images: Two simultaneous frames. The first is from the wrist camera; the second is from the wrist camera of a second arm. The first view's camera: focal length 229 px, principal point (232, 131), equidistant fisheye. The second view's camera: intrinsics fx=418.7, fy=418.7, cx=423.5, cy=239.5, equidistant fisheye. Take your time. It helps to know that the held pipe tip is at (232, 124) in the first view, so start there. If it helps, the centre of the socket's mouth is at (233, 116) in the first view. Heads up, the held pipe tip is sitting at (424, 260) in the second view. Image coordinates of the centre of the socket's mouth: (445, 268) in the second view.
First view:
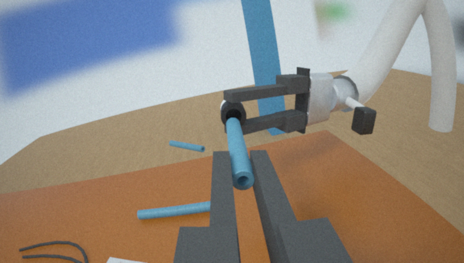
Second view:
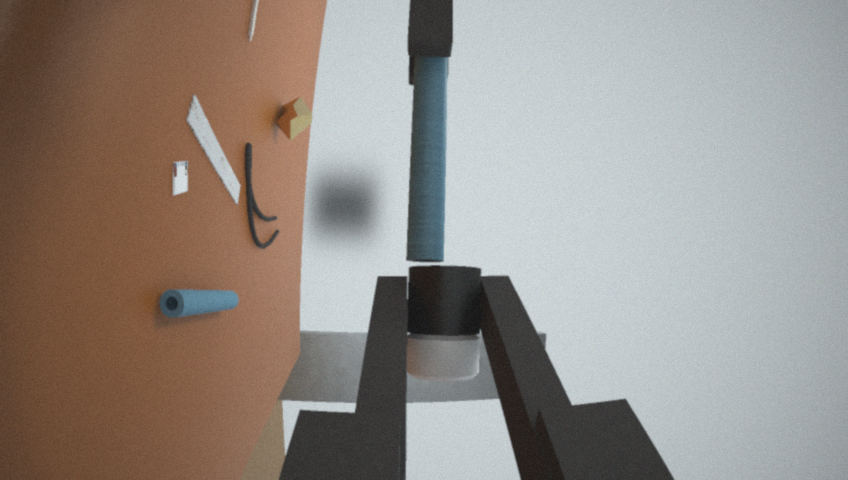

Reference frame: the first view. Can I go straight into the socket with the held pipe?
Not yet. Shift the held pipe 2.3 mm right and 7.4 mm towards the camera. Then push it straight in.
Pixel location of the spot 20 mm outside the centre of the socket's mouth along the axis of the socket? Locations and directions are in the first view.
(234, 122)
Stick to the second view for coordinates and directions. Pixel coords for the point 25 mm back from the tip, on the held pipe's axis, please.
(426, 197)
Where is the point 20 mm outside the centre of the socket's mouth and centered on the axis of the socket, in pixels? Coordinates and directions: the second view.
(446, 216)
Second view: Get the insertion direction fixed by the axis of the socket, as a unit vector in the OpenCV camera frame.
[-0.03, 0.99, -0.14]
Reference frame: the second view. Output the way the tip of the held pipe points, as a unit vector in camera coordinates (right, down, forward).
[-0.03, 0.99, -0.14]
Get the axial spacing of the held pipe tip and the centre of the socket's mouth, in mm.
2.8
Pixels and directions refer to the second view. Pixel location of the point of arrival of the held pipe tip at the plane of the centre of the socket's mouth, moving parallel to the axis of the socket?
(424, 268)
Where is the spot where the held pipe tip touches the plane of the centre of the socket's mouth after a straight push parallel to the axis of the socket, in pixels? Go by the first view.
(232, 123)
